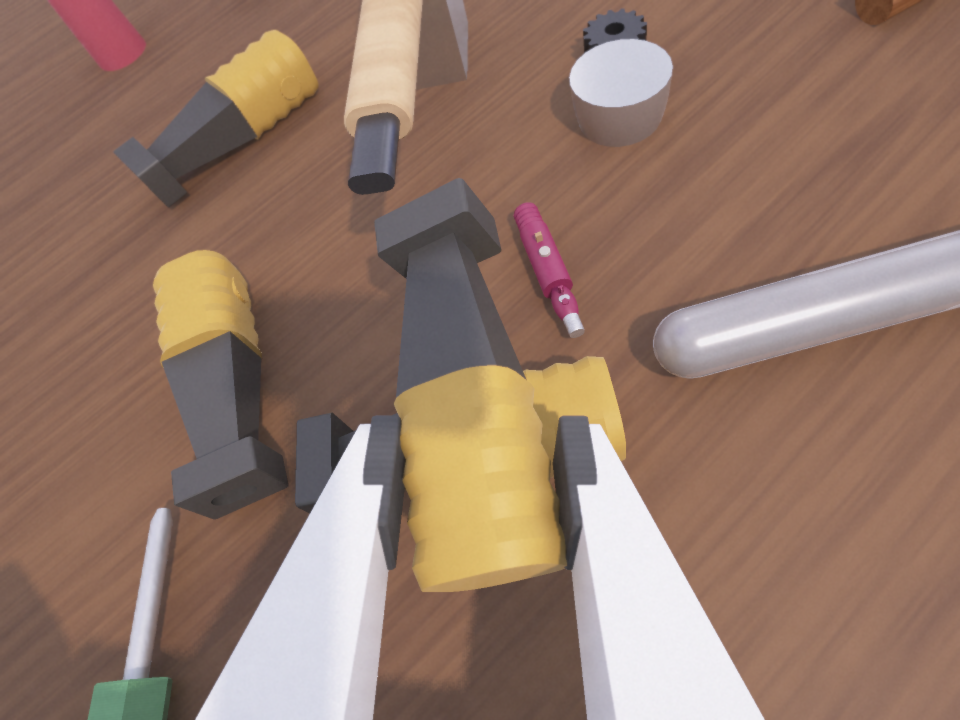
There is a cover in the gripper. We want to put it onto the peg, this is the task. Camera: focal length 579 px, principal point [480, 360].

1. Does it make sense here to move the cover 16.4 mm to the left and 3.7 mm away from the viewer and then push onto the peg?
Not yet. Tilt the cover's tail end 10° to the left, pivoting on its leading end. Twist it 15° clockwise, as seen from its tail end. Then make that move, and slide it straight on.
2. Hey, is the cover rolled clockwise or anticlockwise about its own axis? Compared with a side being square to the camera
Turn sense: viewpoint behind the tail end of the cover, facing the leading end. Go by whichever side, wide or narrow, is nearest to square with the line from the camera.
Anticlockwise
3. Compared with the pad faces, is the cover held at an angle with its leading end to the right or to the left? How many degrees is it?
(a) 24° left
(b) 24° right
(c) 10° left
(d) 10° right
c
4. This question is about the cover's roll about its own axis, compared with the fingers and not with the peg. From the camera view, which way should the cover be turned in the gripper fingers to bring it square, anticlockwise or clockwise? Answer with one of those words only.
clockwise
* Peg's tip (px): [371, 183]
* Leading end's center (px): [435, 220]
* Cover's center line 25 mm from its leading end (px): [450, 307]
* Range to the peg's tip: 15.6 cm
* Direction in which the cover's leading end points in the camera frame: [-0.17, -0.88, 0.44]
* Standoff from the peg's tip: 12.6 mm
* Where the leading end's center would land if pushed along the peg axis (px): [437, 181]
